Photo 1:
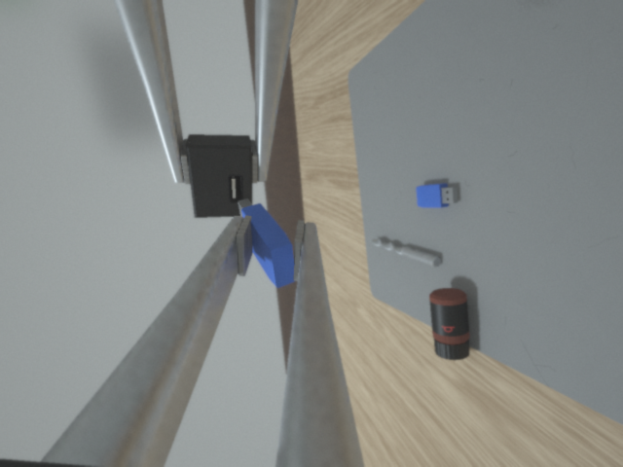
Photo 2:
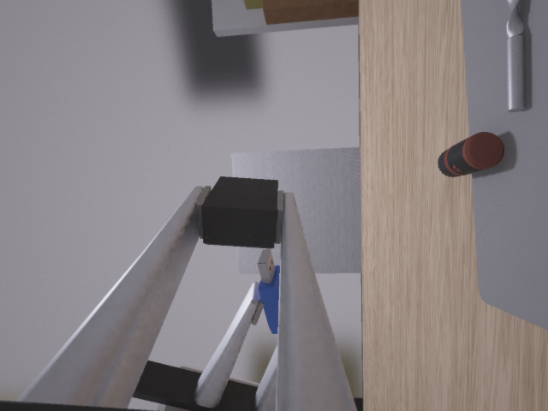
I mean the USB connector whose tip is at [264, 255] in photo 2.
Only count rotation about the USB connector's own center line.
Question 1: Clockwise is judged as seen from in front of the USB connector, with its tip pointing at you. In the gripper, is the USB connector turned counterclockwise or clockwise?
Clockwise
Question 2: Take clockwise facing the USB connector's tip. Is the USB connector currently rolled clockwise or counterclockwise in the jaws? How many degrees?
Clockwise, 8°
